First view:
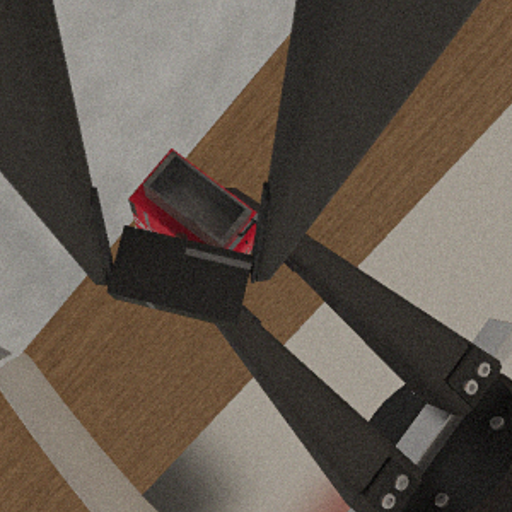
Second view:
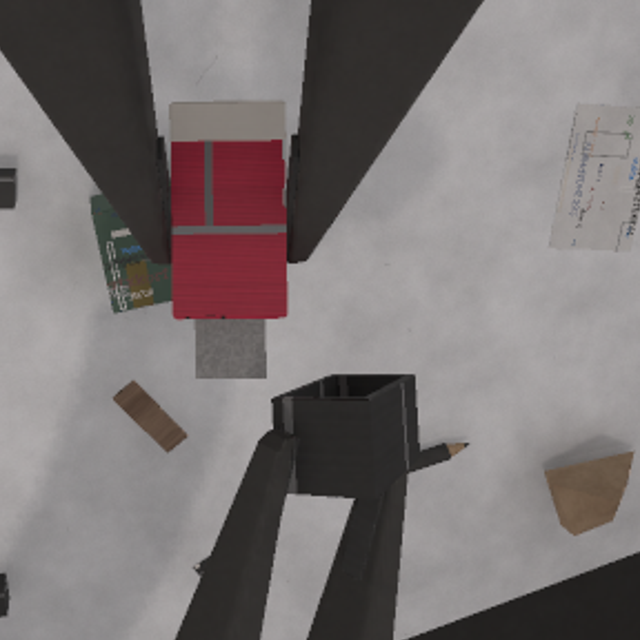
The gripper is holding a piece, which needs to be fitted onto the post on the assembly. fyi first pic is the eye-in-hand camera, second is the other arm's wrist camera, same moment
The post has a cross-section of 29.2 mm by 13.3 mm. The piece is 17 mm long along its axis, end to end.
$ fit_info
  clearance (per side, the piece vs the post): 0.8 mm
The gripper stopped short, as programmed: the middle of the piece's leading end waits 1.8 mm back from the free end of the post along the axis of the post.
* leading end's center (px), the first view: (181, 282)
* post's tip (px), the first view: (197, 197)
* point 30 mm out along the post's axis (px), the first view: (199, 159)
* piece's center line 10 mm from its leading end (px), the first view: (180, 277)
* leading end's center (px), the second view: (348, 385)
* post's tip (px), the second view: (230, 369)
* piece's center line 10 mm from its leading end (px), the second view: (351, 437)
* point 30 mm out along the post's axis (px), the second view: (232, 516)
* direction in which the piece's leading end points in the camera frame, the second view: [-0.05, -1.00, 0.04]
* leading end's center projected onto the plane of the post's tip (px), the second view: (348, 375)
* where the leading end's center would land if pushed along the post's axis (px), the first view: (181, 283)
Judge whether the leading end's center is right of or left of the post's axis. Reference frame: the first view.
left
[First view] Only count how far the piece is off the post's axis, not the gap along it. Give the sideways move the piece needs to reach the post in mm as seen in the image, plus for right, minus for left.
+5 mm
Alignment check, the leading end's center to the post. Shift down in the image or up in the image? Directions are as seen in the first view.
up
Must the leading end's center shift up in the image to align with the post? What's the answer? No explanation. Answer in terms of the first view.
yes
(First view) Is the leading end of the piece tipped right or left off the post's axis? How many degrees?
1 deg right
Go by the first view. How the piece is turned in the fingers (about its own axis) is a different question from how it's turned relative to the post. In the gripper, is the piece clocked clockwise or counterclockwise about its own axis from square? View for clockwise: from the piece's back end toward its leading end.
clockwise
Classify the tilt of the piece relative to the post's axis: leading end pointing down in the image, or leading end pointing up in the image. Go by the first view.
up
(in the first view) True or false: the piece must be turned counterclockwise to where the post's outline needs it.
False
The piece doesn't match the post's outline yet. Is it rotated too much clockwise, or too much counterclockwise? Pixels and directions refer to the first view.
It's rotated too much counterclockwise.
